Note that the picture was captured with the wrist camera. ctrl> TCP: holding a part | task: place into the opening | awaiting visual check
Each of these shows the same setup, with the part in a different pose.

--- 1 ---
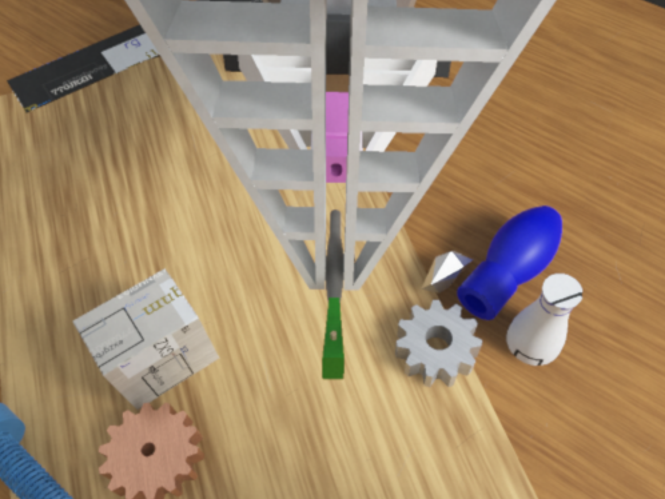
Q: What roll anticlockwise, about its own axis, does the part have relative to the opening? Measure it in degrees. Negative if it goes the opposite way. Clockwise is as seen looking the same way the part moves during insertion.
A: 0
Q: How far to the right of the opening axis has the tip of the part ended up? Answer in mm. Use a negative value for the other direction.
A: 0.0
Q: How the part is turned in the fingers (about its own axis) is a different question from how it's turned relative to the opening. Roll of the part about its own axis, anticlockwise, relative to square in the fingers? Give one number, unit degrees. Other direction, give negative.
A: 0
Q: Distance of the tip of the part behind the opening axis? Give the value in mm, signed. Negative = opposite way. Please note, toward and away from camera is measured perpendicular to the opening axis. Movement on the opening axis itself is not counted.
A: 0.0
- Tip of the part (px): [335, 215]
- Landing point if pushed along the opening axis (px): [336, 169]

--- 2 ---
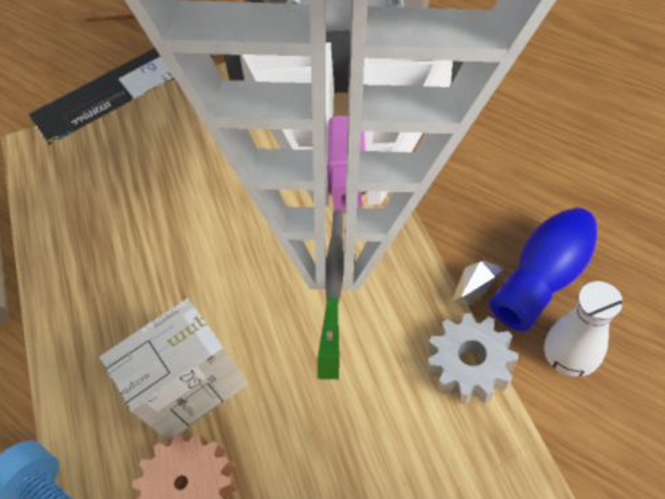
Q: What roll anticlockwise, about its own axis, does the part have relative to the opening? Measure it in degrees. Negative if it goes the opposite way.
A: -5
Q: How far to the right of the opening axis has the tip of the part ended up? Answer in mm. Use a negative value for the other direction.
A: -2.3
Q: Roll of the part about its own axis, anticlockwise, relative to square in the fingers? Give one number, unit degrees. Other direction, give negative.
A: 0
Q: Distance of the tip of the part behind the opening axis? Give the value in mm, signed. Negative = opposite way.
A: 0.2
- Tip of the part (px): [338, 215]
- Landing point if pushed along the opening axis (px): [338, 201]
